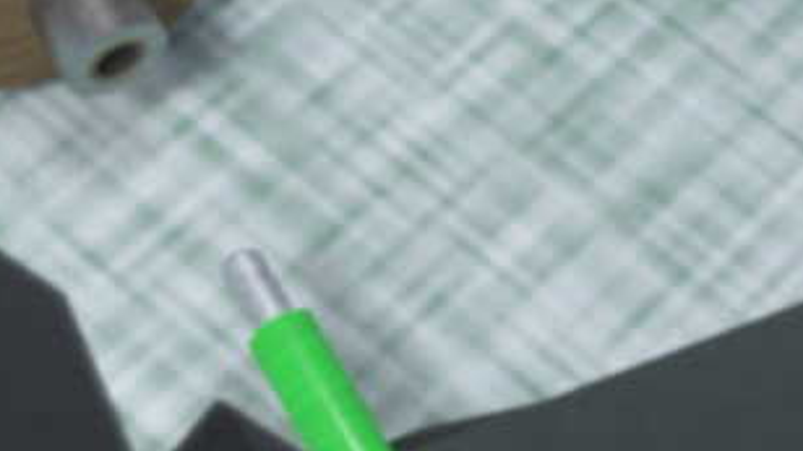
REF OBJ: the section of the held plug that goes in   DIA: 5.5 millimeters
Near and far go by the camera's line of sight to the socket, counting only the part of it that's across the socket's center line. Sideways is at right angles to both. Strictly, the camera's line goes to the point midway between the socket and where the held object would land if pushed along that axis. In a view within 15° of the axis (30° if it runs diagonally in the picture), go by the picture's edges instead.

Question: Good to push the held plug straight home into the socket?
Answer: No. Shift the held plug 1 mm to the left. Then slide it straight in.

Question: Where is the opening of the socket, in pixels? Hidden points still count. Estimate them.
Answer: [117, 60]

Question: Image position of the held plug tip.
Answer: [237, 258]

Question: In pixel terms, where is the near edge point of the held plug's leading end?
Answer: [234, 252]

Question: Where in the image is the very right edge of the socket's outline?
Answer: [138, 48]

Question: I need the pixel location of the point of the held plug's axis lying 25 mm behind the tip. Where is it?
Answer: [335, 424]

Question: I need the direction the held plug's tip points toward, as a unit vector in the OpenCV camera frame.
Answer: [-0.41, -0.81, 0.43]

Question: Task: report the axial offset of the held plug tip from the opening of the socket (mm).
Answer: 33 mm

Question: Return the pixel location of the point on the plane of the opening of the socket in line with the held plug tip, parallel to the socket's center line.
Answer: [120, 57]

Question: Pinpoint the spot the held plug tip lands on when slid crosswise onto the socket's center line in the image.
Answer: [234, 262]
